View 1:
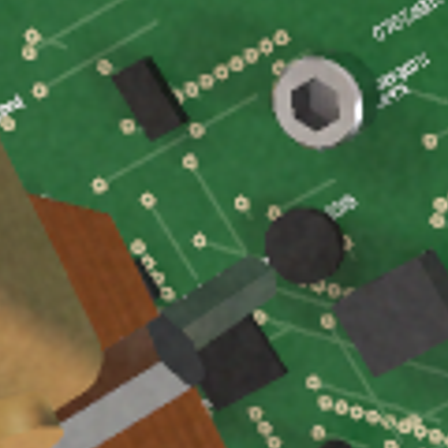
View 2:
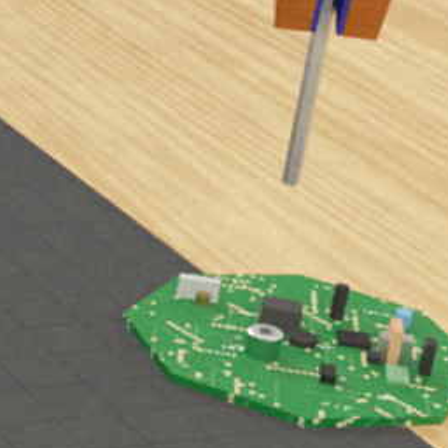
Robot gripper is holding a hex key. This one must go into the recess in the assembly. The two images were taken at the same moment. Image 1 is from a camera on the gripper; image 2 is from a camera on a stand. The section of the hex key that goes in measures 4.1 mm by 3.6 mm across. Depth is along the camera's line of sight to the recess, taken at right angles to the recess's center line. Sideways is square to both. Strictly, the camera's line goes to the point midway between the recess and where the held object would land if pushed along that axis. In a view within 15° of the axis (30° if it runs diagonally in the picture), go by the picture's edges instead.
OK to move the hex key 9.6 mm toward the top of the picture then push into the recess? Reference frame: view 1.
Not yet. Roll the hex key 3 deg clockwise, as seen from its back end. Then make that move, and slide it straight in.
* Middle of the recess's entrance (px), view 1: [315, 104]
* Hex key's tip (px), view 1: [253, 280]
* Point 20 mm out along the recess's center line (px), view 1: [238, 141]
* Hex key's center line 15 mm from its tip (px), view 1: [180, 329]
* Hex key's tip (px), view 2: [290, 183]
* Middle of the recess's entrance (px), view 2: [266, 331]
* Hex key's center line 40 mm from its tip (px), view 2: [324, 12]
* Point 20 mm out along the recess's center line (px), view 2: [281, 250]
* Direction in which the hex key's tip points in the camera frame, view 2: [-0.11, 0.90, 0.42]
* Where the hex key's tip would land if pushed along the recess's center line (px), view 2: [264, 314]
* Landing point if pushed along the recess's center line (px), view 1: [375, 199]
